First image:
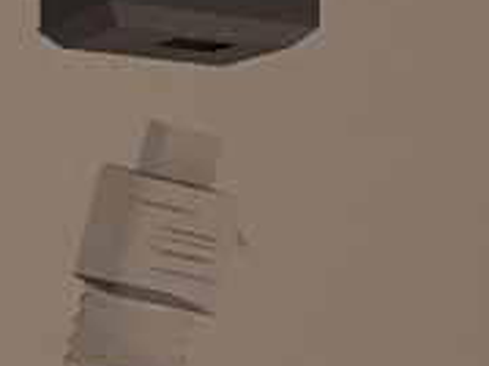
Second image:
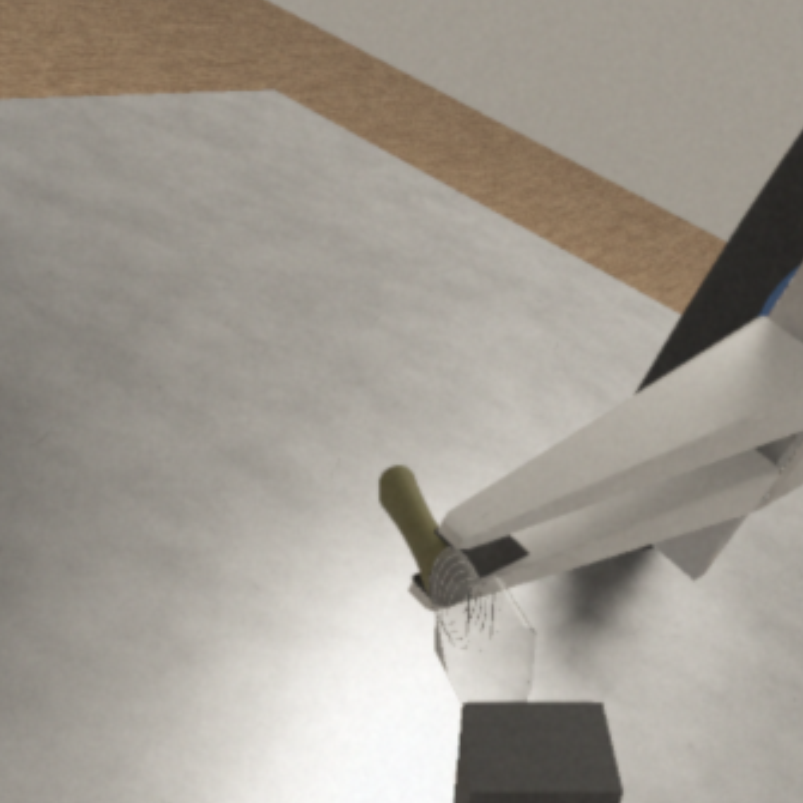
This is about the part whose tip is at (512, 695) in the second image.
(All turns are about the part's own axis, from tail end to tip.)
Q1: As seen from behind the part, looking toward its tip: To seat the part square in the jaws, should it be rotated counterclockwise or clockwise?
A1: Counterclockwise
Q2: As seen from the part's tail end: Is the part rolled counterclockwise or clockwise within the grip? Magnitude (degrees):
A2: 16.7° clockwise
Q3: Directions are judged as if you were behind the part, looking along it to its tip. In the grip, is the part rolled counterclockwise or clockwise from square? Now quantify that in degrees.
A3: 16.7° clockwise
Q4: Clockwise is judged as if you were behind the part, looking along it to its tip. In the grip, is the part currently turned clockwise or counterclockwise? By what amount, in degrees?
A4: 16.7° clockwise
